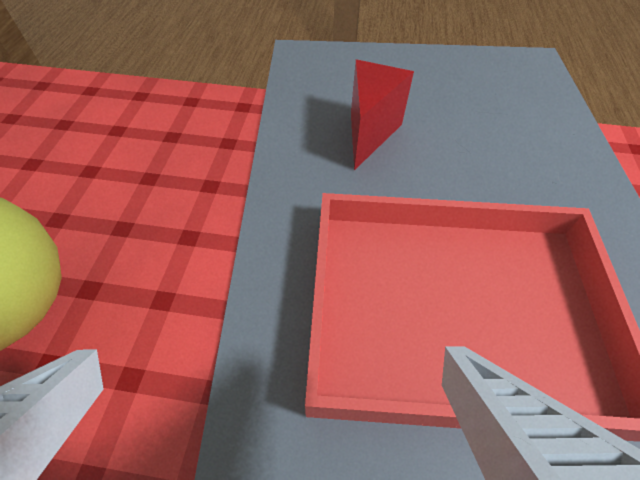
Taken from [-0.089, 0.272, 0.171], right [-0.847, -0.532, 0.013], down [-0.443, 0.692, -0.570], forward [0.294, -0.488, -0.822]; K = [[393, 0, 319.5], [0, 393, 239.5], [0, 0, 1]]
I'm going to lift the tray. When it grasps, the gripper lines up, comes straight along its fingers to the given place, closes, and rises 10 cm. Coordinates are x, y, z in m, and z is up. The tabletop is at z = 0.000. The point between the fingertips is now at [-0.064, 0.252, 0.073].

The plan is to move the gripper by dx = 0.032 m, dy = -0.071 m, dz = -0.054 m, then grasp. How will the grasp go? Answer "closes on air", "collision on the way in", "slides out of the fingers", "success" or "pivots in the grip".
success
